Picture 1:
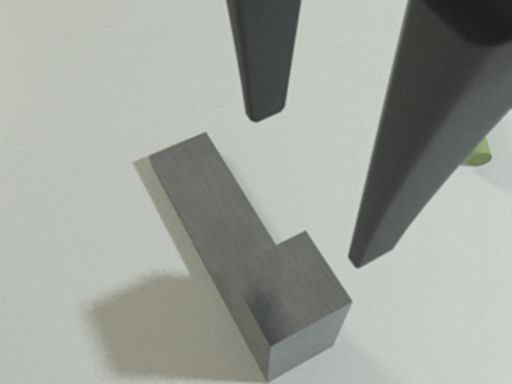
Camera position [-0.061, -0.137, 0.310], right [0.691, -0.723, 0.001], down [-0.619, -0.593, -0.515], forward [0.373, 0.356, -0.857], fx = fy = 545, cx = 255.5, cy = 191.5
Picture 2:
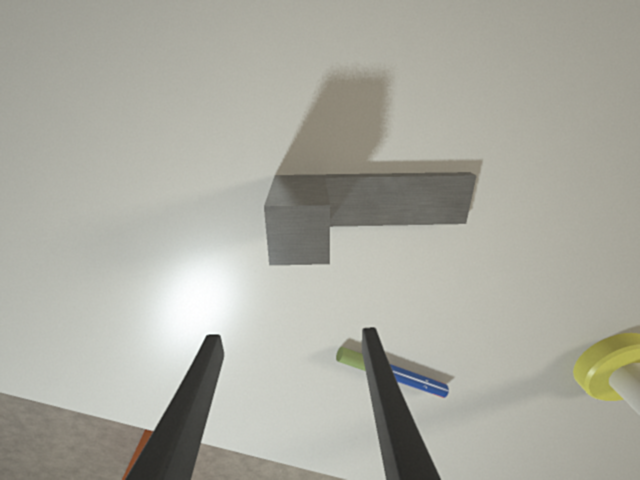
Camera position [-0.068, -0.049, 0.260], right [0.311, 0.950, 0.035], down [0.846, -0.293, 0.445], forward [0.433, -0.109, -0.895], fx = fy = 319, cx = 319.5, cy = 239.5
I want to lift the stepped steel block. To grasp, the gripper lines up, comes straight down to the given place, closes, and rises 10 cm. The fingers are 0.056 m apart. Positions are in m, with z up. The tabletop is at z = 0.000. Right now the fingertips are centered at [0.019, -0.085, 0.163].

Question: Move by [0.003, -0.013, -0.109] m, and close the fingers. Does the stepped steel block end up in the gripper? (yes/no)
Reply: no
